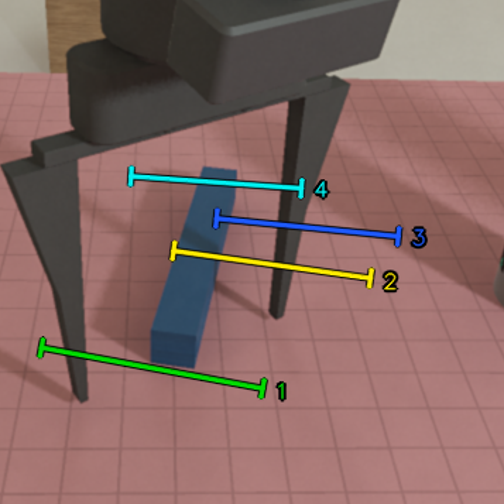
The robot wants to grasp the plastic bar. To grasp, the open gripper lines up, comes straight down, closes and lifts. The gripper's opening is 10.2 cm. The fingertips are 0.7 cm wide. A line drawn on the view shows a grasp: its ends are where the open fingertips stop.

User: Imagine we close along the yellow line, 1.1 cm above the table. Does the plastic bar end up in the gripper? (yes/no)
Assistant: yes
